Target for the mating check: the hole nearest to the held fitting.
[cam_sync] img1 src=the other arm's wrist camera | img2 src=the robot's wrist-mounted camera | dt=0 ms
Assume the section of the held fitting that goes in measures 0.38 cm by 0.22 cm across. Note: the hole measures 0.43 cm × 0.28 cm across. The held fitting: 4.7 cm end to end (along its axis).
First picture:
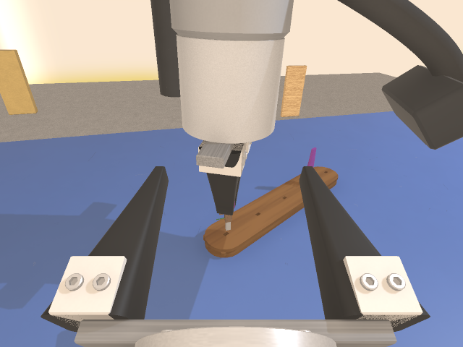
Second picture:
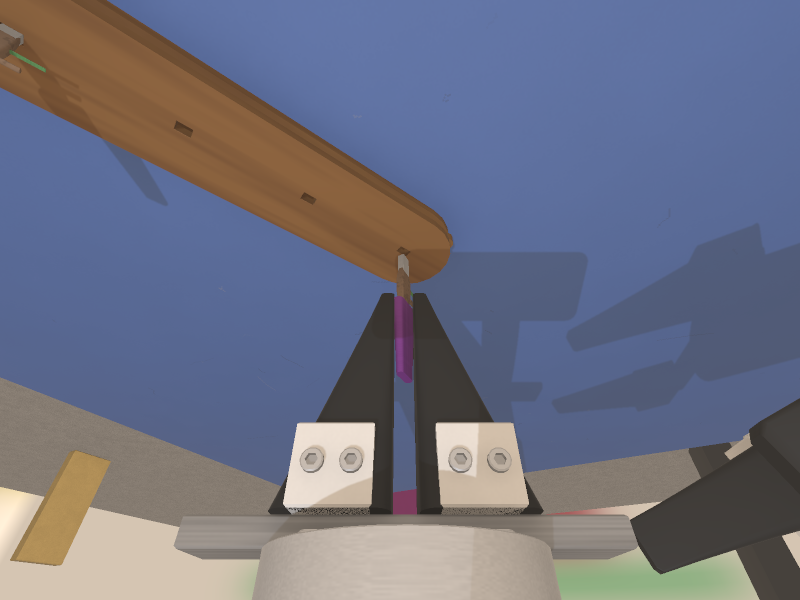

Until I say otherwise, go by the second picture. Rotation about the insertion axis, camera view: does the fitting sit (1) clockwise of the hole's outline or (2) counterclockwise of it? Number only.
1
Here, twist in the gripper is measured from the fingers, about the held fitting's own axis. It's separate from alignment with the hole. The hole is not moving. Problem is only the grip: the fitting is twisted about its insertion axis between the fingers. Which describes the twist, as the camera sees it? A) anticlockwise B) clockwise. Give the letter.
A
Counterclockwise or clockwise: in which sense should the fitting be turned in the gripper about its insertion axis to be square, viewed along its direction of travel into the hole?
Clockwise
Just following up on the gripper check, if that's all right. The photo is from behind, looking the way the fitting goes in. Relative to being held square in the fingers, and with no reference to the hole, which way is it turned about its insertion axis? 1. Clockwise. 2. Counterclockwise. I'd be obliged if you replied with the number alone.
2
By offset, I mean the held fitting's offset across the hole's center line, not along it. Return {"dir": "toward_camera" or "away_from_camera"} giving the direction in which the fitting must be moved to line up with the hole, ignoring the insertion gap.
{"dir": "away_from_camera"}
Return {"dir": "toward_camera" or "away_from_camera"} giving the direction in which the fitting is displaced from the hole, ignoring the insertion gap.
{"dir": "toward_camera"}
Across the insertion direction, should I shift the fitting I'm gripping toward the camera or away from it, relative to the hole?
I should shift it away from the camera.
